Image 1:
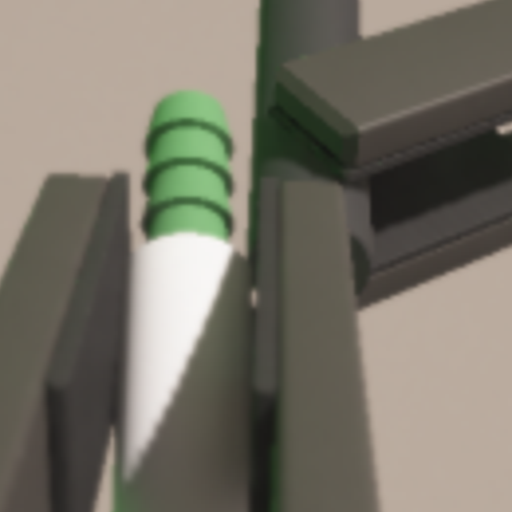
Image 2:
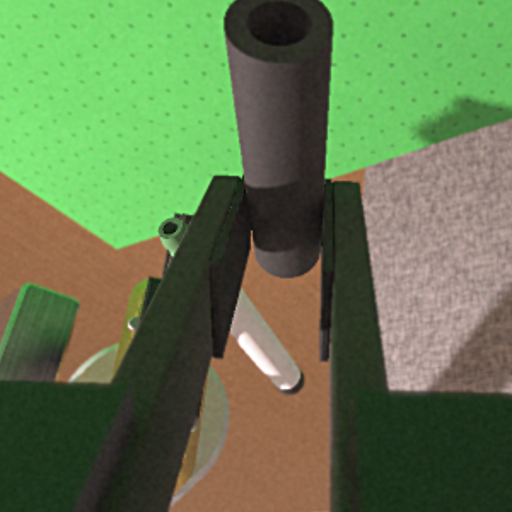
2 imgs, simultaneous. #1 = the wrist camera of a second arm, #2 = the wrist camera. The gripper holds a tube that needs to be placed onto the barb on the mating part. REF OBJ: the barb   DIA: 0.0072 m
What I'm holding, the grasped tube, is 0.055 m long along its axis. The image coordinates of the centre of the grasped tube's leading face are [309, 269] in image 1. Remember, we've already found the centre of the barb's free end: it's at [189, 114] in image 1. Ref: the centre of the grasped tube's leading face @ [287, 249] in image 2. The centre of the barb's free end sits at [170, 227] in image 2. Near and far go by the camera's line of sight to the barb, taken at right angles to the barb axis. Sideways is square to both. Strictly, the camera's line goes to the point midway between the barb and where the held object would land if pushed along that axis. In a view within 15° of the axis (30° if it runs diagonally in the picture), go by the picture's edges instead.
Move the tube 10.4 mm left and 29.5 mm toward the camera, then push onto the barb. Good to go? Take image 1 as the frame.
No. Tilt the tube's tail end 2.4° left and 15.3° toward the camera, pivoting on its leading end. Then make that move, and push it straight on.
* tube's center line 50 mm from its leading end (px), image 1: [309, 16]
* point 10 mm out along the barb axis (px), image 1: [190, 23]
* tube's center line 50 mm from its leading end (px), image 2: [280, 53]
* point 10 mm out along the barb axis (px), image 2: [149, 200]
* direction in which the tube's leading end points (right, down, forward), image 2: [-0.08, 0.48, 0.88]
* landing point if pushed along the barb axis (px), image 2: [294, 262]
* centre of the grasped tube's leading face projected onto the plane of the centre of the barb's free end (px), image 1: [311, 312]
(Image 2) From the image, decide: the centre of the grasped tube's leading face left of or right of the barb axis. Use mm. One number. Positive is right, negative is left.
17.4
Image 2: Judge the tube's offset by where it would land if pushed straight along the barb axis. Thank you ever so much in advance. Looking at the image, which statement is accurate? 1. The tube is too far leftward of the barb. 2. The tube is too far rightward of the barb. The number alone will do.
2
